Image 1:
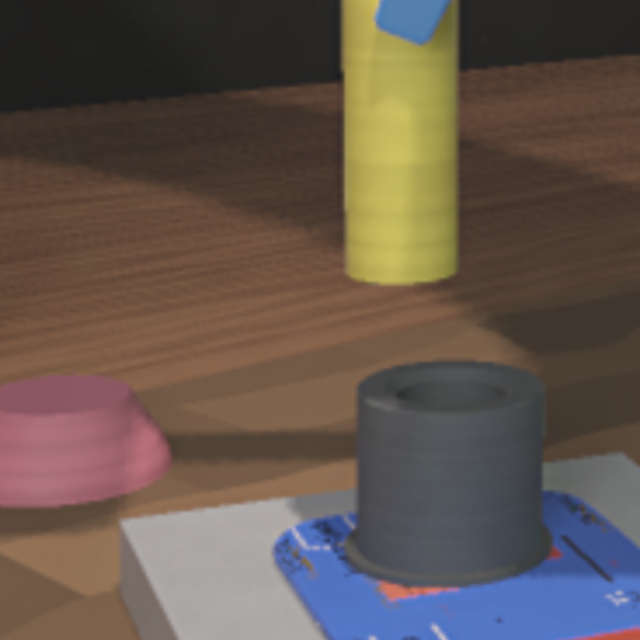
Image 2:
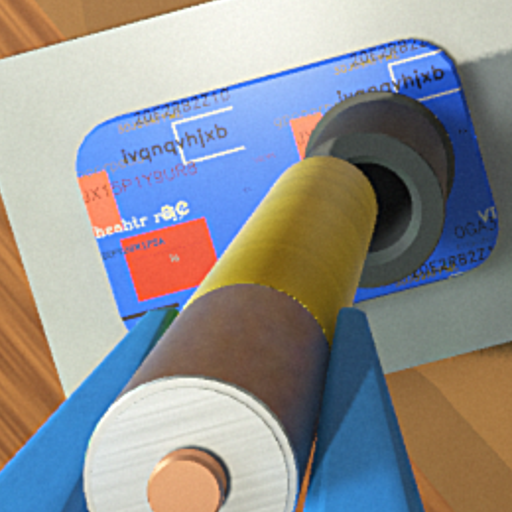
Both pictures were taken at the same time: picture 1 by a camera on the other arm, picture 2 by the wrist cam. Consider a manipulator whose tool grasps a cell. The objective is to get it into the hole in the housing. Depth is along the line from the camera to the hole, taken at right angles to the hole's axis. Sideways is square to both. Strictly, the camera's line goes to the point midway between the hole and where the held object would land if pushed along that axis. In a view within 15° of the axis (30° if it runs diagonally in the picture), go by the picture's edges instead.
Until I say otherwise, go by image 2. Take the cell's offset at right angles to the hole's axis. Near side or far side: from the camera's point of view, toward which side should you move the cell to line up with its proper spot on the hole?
Far side
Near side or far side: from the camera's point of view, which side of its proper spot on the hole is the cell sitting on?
Near side
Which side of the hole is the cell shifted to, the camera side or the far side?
The camera side, 6.4 mm.
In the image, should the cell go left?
No
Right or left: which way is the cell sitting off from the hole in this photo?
left
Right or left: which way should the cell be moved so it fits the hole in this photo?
right
